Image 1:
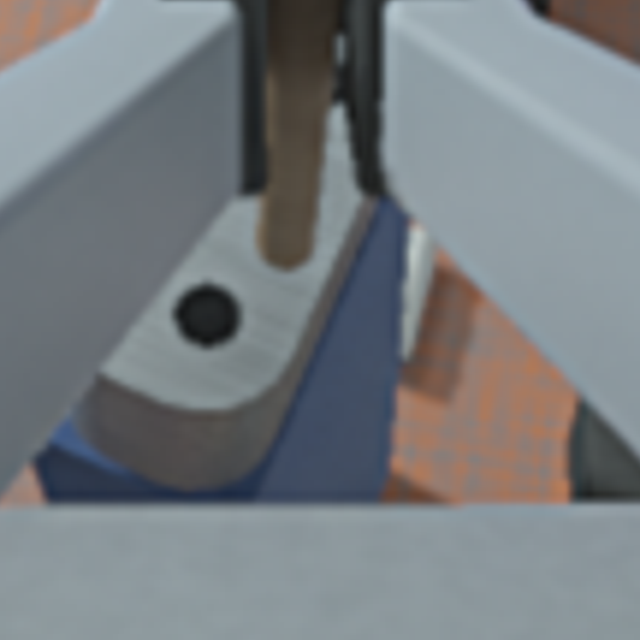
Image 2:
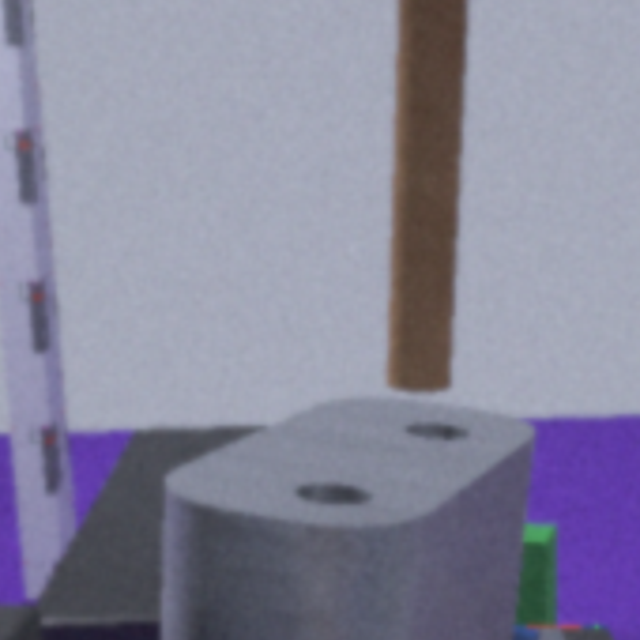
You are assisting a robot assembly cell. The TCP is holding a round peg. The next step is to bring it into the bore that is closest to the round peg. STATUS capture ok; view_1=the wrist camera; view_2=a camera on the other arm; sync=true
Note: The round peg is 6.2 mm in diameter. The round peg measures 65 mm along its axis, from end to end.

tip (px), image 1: [285, 243]
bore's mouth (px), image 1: [207, 315]
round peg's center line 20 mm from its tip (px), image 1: [291, 159]
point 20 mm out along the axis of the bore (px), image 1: [216, 233]
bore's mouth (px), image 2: [334, 494]
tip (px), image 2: [418, 385]
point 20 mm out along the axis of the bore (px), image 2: [348, 279]
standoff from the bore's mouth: 10.0 mm
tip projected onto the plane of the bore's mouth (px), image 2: [410, 487]
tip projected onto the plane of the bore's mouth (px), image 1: [278, 283]
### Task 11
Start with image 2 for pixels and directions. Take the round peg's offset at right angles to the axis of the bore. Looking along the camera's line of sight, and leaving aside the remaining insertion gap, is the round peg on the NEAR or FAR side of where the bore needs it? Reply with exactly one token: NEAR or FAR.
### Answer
FAR
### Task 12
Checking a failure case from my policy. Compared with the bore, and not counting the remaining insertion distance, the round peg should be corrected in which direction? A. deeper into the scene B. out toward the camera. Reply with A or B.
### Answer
B
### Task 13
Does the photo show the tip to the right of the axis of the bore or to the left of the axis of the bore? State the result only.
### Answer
right
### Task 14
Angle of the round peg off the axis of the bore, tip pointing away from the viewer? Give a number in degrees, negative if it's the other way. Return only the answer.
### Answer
2
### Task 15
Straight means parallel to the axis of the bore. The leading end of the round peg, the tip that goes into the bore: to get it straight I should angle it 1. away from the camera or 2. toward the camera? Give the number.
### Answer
2
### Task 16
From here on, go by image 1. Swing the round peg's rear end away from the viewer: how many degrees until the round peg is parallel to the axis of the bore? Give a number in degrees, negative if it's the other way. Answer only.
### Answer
3
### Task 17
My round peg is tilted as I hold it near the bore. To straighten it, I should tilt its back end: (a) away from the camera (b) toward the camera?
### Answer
a
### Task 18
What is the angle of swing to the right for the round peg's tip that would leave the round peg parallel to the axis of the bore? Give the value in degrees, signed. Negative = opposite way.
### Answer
-2
